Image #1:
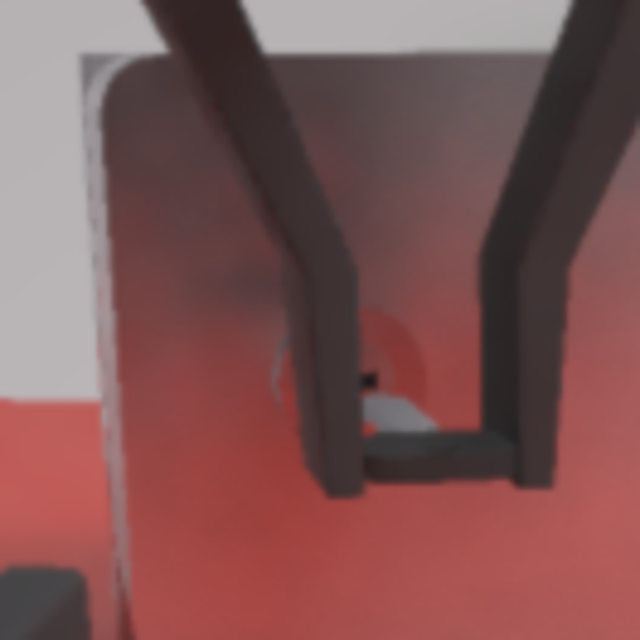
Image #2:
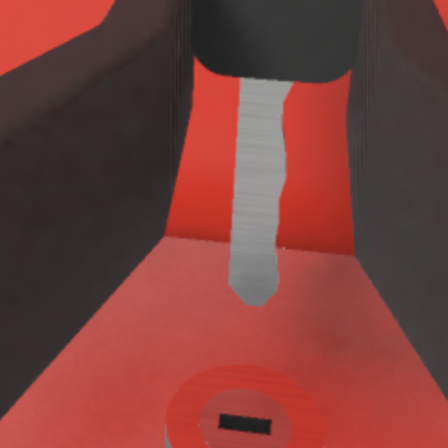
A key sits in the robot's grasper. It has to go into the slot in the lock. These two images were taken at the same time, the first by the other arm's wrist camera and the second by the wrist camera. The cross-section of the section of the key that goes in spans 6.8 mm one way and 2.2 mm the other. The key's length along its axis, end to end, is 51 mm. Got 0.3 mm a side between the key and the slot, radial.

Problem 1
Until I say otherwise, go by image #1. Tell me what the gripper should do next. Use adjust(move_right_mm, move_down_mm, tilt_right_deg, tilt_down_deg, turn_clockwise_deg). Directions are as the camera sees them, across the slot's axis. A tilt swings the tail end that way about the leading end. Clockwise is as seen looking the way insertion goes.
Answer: adjust(0.0, 0.0, 0, 0, 0)
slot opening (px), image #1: (352, 382)
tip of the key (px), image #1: (376, 404)
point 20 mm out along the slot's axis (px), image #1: (373, 401)
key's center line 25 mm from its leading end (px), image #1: (407, 433)
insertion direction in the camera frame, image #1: [-0.21, -0.33, 0.92]
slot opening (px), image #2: (244, 424)
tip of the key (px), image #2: (254, 299)
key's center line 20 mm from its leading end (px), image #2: (264, 170)
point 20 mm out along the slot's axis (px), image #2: (253, 314)
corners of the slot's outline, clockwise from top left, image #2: (219, 413), (271, 419), (271, 435), (217, 428)
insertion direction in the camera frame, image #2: [-0.01, 0.90, 0.44]
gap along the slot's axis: 22.5 mm
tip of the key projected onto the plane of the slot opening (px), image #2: (244, 424)
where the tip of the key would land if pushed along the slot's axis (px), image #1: (352, 382)
